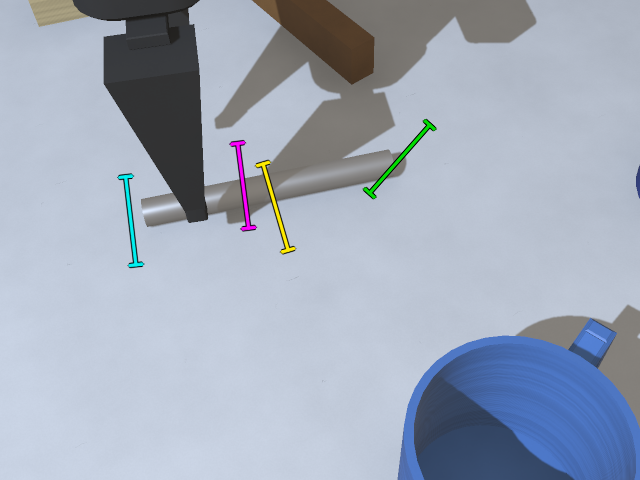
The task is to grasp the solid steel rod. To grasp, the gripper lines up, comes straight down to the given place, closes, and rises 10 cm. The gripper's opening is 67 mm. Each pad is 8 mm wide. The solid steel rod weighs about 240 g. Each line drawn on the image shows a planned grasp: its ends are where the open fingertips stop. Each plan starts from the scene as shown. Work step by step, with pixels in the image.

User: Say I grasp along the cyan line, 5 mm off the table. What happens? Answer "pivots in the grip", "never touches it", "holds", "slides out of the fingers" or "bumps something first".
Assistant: Open fingertips: (125, 176) and (135, 264)
Way in: clear.
Between the pads: nothing. They close 5 mm to the side of it.
Answer: never touches it

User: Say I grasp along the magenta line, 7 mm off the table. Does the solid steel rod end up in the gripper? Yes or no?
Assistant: Open fingertips: (237, 143) and (248, 228)
Way in: clear.
The fingers overlap it by 9 mm from their tips.
Width at the pads: 15 mm
Once gripped, the pads press on it head-on.
Weight: about 240 g
Center of mass: (269, 187), 15 mm horizontally from the middle of where it's gripped
The pads can hold that.
Answer: Yes

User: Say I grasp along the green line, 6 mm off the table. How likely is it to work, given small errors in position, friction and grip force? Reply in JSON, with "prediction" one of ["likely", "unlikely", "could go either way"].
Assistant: Open fingertips: (369, 193) and (429, 125)
Way in: clear.
The fingers overlap it by 11 mm from their tips.
They only catch its edge, so the first finger pushes it aside.
Answer: {"prediction": "unlikely"}
